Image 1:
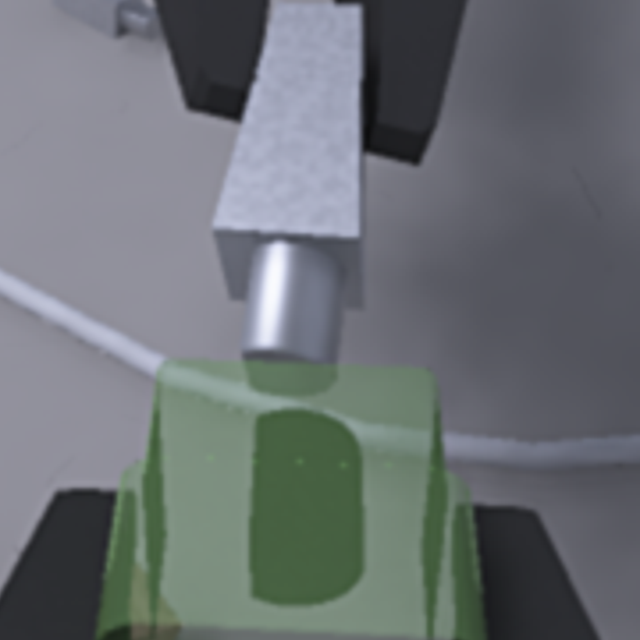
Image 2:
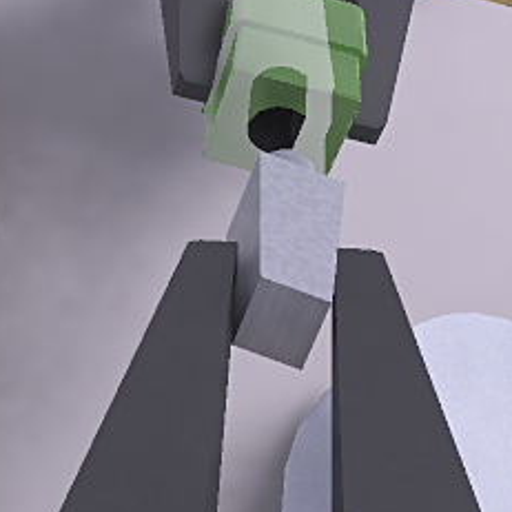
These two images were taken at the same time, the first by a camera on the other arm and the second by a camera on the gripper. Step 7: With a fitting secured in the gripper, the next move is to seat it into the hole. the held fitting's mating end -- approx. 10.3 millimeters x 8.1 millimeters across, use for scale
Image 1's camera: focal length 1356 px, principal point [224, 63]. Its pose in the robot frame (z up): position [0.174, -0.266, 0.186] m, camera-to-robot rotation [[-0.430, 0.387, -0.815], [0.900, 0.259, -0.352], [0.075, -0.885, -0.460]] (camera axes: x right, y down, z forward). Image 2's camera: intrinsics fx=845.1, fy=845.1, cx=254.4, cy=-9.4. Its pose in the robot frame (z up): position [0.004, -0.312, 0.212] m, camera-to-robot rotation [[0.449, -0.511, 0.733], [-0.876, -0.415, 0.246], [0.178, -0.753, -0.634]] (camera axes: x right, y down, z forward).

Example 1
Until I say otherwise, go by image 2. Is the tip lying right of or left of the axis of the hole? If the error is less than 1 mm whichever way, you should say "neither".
Right
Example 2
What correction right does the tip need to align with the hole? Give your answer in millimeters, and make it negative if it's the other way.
-1.4
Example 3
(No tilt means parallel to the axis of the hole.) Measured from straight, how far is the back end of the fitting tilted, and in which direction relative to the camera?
21.8°, toward the camera
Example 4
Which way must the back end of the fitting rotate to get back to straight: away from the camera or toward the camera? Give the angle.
Away from the camera, 21.8°
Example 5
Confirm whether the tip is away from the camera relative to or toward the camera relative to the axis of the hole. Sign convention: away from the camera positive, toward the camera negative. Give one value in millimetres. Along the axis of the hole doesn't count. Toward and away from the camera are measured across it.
1.0
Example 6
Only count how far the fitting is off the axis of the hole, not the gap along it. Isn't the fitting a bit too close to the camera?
No
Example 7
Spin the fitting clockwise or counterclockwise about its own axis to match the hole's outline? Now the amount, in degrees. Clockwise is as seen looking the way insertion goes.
Counterclockwise, 4.0°
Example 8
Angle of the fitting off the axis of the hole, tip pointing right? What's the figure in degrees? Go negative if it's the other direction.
-0.2
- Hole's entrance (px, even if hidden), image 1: [294, 455]
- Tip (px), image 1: [277, 374]
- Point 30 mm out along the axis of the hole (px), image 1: [300, 218]
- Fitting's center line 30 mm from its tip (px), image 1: [313, 93]
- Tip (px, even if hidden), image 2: [286, 179]
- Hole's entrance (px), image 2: [279, 131]
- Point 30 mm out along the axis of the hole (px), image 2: [270, 286]
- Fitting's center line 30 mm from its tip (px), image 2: [282, 285]
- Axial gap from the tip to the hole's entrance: 9.4 mm
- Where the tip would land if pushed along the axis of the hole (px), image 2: [287, 136]
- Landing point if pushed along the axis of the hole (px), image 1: [274, 459]
